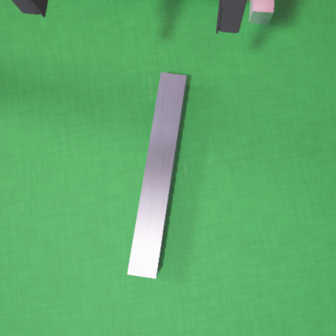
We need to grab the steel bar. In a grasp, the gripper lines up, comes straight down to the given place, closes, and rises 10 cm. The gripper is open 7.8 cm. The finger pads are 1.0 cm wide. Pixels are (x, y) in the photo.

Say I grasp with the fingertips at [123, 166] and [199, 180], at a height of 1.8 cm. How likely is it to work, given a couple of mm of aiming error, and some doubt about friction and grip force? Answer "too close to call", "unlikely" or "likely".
likely
